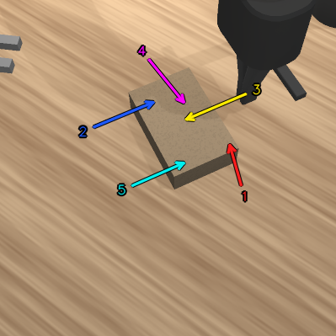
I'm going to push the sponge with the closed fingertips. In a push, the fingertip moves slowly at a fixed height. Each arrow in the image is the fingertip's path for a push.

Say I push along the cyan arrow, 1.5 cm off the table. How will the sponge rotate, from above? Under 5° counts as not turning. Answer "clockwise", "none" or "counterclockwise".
counterclockwise
